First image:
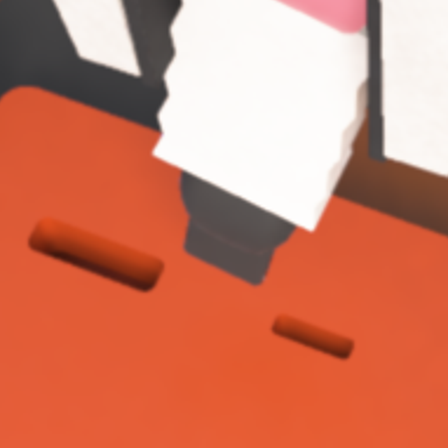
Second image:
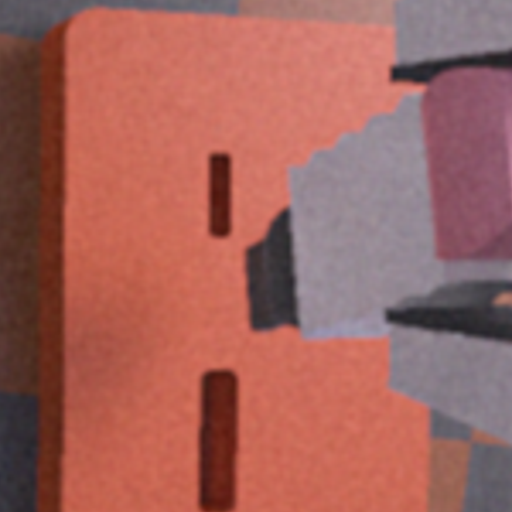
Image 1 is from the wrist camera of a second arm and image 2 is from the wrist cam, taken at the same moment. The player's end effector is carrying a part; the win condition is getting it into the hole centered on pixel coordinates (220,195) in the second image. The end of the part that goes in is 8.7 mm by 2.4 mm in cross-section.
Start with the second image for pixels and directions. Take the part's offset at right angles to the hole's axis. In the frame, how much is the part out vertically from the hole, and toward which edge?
9.6 mm, toward the bottom edge
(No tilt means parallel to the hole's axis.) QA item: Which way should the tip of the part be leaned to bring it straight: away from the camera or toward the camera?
The tip should be leaned 2° toward the camera.
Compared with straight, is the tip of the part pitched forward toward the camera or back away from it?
The tip is pitched back away from the camera.
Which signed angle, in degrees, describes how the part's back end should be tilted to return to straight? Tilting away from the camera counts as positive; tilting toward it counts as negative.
+2°
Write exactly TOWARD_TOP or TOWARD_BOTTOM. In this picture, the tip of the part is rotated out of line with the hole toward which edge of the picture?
TOWARD_BOTTOM
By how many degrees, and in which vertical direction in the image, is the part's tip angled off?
11° down
